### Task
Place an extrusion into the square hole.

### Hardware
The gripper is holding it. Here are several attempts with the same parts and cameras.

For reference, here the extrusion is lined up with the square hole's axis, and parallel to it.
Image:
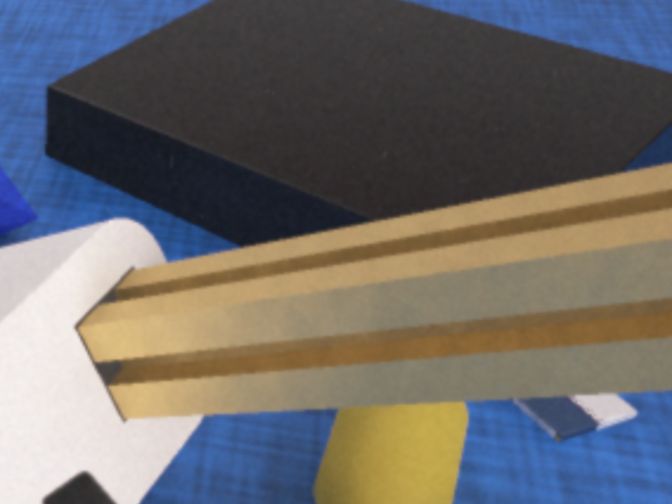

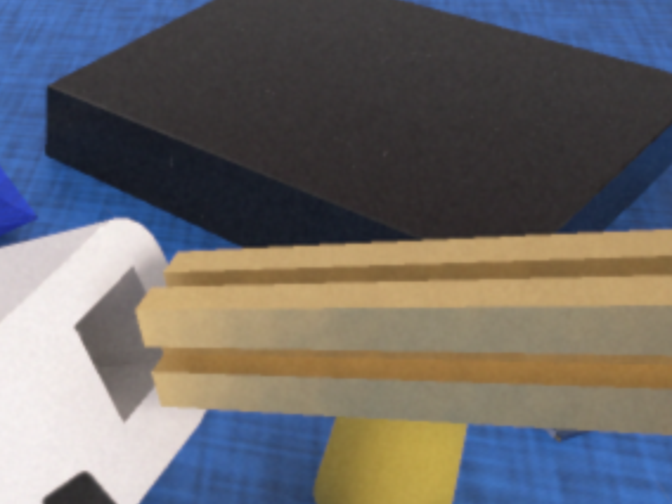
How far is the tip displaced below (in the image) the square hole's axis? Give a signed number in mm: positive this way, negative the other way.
-2
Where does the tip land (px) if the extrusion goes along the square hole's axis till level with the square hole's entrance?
(131, 333)

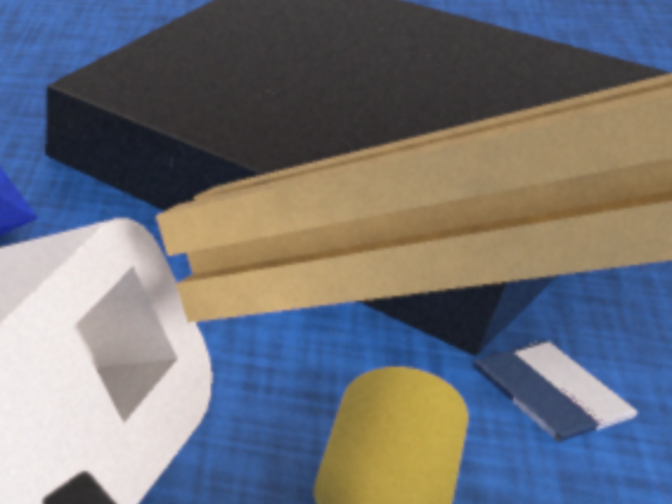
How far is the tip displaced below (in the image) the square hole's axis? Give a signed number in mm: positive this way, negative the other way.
-14
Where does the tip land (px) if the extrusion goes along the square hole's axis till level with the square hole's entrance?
(154, 262)

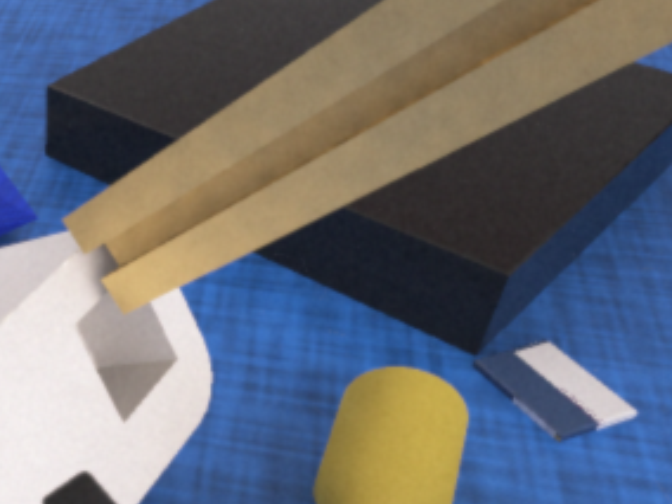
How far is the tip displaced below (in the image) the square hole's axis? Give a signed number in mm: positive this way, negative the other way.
-18
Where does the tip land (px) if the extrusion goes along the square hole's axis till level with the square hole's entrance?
(111, 246)

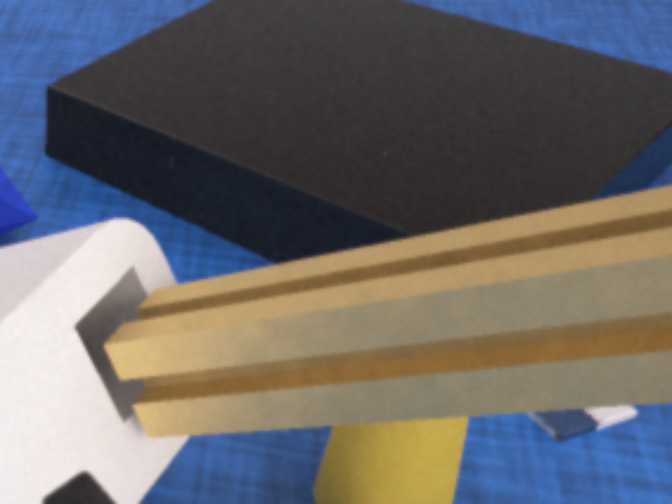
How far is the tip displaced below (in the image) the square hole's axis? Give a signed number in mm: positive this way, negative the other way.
4
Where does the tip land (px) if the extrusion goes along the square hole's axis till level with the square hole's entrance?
(139, 363)

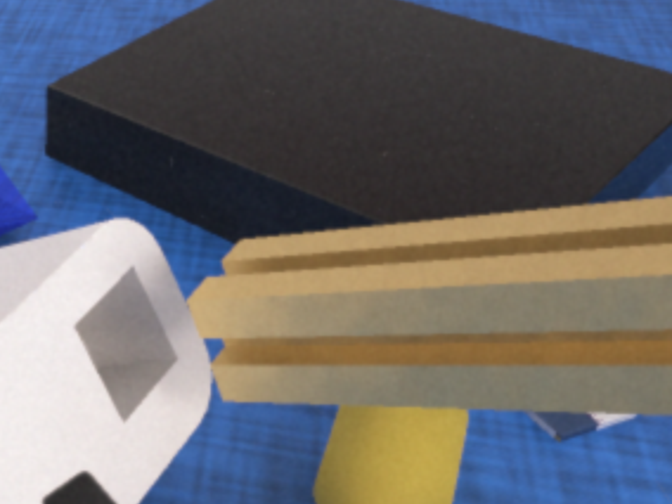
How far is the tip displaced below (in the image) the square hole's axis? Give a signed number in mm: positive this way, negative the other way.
-2
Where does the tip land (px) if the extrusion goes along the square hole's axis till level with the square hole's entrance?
(138, 332)

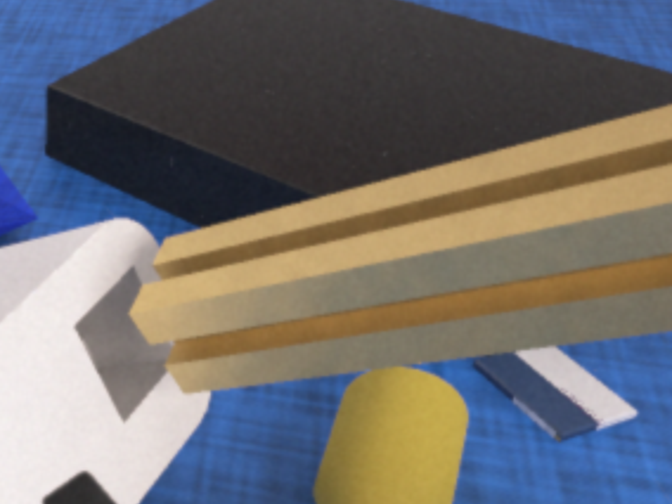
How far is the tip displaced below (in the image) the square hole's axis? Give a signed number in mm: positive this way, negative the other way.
-4
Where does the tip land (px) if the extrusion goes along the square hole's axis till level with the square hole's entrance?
(134, 321)

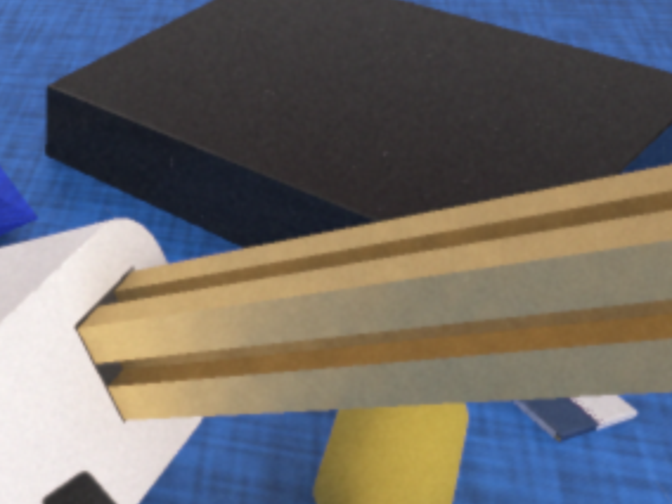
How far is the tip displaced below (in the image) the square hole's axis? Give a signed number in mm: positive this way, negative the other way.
0
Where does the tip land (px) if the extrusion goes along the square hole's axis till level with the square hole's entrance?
(128, 344)
